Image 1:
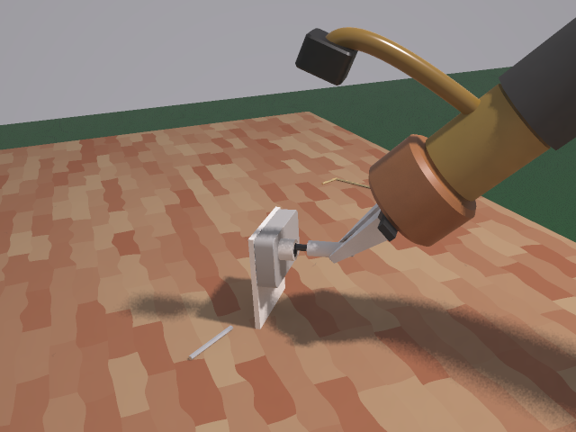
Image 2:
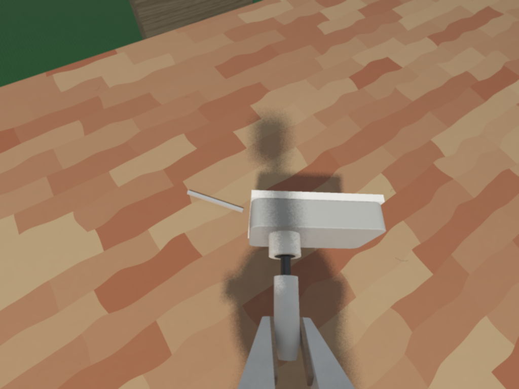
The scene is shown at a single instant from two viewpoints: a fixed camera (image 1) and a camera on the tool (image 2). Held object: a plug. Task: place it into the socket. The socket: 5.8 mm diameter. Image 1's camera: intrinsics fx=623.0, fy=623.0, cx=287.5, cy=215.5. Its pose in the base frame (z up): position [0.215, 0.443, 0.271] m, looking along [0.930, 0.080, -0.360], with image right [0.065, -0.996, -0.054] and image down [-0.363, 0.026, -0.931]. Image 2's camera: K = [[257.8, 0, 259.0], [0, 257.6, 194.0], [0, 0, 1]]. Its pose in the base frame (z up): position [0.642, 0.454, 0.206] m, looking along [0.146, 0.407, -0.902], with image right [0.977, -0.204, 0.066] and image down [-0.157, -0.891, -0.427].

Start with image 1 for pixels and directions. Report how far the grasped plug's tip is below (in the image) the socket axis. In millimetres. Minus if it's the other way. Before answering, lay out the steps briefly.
Tip at (295, 247), socket at (295, 250)
Gap along the axis ≈ 0.2 mm
Pushed straight in, it lands at (295, 247)
Its miss has a component of 3.0 px up in the image
Scale that way ≈ 1.25 px/mm
Offset = 3.0 / 1.25 = 2.4 mm
So: -2.4

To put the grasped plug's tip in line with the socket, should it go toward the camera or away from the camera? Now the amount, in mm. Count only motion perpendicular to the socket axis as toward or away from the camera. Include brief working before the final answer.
Image 1: tip at (295, 247), socket at (295, 250)
Image 2: tip at (285, 255), socket at (284, 256)
Let g be the gap along the axis, d the offset away from image 1's camera, and s the offset downward in image 1
s ≈ -2.4 mm
In image 1 it looks -0.1 mm out along the axis: 0.97 g + 0.26 d = -0.1
In image 2 it looks 0.4 mm across the axis (right is positive): 0.83 d - 0.56 s = 0.4
Solving: g = 0.2 mm, d = -1.1 mm
So: Away, 1.1 mm
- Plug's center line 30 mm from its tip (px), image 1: (332, 249)
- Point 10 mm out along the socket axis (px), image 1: (307, 250)
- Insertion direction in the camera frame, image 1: [-0.96, -0.05, 0.27]
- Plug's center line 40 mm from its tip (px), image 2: (287, 340)
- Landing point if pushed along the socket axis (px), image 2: (285, 255)
